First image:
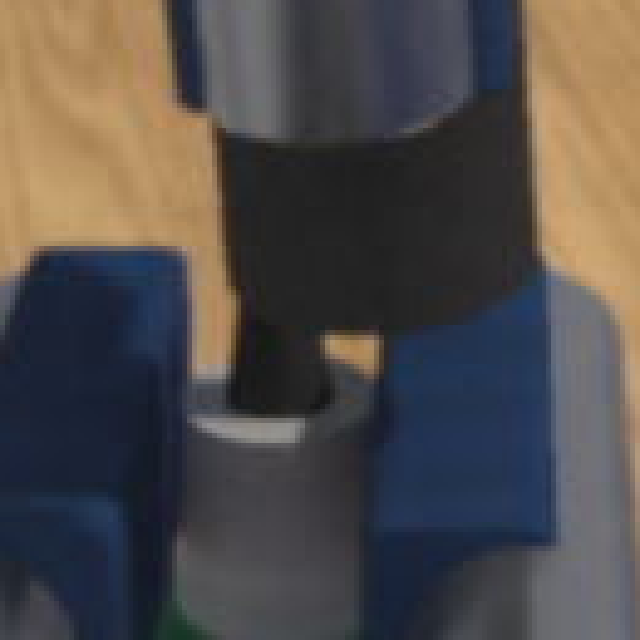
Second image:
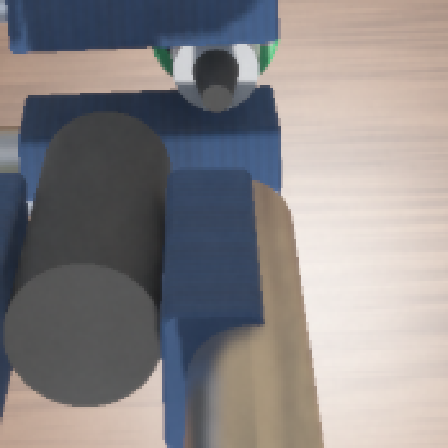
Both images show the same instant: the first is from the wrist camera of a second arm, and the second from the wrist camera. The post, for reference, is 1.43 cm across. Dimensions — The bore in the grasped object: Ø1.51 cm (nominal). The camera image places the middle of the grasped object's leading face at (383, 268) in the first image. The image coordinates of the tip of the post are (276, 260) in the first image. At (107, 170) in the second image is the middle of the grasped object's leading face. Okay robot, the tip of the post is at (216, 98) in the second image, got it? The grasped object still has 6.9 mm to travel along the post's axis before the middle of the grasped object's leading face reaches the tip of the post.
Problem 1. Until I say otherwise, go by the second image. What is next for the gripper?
Tilt the grasped object's back end 4 degrees to the far side, pivoting on its leading end. Move the grasped object 15.2 mm right and 8.8 mm to the near side. Then guide it straight on.
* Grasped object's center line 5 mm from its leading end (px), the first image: (376, 189)
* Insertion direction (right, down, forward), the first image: [0.00, 0.95, 0.30]
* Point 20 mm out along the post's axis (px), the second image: (219, 162)
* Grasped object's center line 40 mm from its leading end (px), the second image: (87, 309)
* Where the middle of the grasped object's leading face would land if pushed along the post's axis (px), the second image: (109, 149)
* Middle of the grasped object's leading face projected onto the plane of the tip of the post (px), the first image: (384, 374)

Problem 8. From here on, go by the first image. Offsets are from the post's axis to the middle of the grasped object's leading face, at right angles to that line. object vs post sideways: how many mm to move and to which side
6.5 mm, left

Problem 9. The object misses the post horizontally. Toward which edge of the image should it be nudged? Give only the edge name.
left
